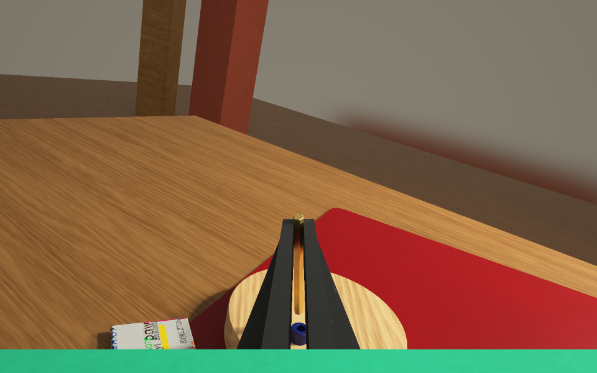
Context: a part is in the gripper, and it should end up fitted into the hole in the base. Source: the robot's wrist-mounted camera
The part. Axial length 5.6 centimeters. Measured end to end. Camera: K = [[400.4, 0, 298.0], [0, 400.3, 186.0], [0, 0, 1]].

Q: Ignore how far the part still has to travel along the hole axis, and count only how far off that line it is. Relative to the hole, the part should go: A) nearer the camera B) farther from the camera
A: A
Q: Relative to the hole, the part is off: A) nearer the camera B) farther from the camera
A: B
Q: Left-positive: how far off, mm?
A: 2.7 mm
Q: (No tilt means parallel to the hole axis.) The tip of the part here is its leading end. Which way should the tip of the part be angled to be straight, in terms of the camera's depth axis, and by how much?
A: Toward the camera, 20.4°
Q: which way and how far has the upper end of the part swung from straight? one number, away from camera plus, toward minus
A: -20.4°
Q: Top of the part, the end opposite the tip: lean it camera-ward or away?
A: Away
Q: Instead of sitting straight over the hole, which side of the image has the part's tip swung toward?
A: Right
